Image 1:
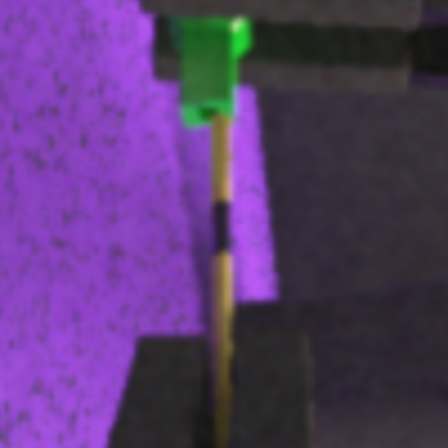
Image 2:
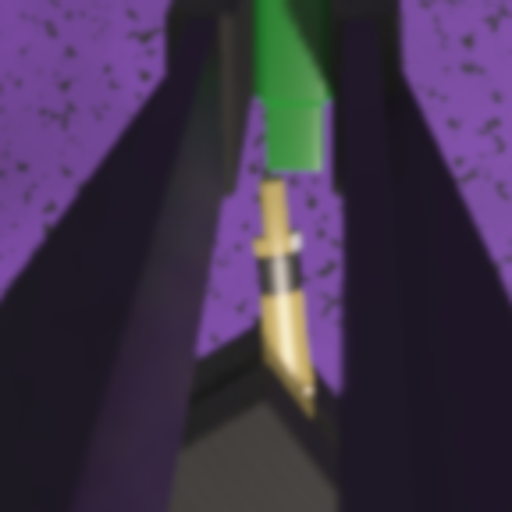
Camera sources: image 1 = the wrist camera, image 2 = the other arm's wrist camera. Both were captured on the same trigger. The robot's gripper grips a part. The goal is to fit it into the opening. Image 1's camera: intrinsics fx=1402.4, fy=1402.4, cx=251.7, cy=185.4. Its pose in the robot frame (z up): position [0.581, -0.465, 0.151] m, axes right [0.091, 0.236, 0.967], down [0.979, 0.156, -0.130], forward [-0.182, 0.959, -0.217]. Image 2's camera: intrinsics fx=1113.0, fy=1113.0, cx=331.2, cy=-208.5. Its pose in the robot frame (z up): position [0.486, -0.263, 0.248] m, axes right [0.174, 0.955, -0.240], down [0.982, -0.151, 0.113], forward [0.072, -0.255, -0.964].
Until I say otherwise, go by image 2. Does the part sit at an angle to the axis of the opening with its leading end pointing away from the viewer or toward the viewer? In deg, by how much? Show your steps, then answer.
Leading end at [271, 179]
20 mm back along its center line: [283, 318]
If it were straight, that would be at [272, 317]
The difference has a component of 1.7 px toward the viewer
At about 4.68 px/mm, that's 1.7 / 4.68 = 0.4 mm
Its tail end leans asin(0.4 / 20) = 1° that way, so its leading end points away from the viewer
Answer: 1 degree away

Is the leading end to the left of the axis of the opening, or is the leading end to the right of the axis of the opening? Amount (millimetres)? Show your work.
Leading end at [271, 179], opening at [294, 158]
Gap along the axis ≈ 2.1 mm
Pushed straight in, it lands at [271, 164]
Its miss has a component of 23.6 px to the left
Scale that way ≈ 7.58 px/mm
Offset = 23.6 / 7.58 = 3.1 mm
Answer: 3.1 mm left

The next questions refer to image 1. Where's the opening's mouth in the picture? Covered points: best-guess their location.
[207, 113]

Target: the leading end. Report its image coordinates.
[220, 119]

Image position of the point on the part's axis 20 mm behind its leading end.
[221, 294]

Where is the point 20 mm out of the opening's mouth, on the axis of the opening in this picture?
[205, 280]

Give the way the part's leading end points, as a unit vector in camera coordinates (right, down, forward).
[-0.01, -0.96, 0.28]

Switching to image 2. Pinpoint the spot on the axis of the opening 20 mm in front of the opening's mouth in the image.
[295, 296]

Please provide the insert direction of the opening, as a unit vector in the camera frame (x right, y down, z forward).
[0.00, -0.99, -0.16]

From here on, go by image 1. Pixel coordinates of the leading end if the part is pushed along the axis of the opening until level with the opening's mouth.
[220, 102]
